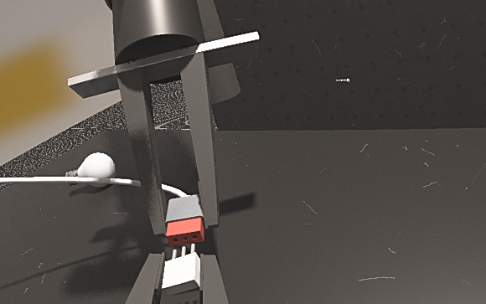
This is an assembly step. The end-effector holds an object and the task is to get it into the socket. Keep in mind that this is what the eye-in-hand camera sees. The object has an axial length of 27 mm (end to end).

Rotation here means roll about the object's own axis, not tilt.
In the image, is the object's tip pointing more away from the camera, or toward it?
Away
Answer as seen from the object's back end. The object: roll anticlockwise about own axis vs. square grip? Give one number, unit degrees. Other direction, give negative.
25.7
